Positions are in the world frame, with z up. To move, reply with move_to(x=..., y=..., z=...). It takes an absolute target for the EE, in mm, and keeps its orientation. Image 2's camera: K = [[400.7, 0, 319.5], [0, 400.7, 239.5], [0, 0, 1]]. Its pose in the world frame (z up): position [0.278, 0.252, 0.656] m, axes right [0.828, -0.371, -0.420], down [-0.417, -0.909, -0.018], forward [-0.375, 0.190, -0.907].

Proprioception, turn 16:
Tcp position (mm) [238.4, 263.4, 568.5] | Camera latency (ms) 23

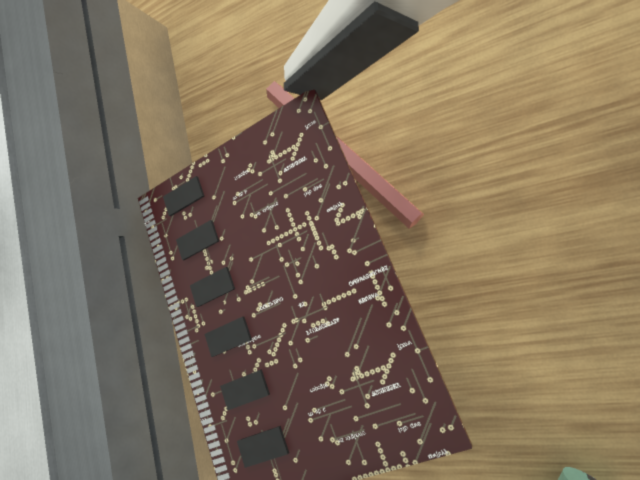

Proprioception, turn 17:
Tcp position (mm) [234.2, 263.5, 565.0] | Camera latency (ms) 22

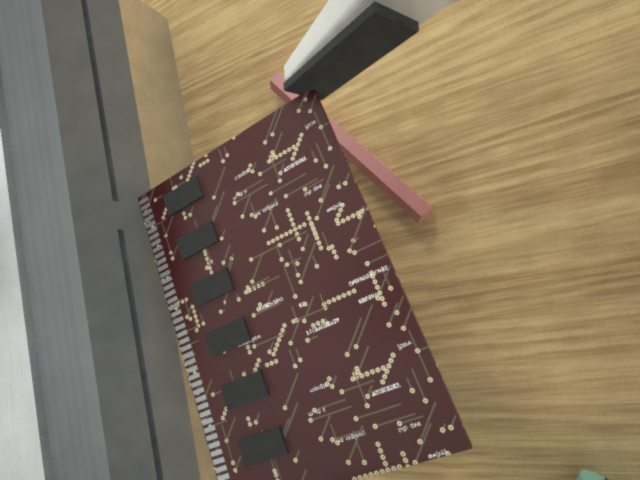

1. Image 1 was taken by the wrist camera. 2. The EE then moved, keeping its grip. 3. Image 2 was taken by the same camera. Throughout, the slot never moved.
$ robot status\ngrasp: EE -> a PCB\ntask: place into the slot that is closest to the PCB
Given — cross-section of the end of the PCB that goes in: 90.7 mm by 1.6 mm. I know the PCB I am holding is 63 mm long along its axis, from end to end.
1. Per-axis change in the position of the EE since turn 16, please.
[-4.2, 0.1, -3.5]

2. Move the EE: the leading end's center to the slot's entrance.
move_to(x=223.3, y=254.1, z=570.8)

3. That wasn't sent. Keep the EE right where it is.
move_to(x=234.2, y=263.5, z=565.0)
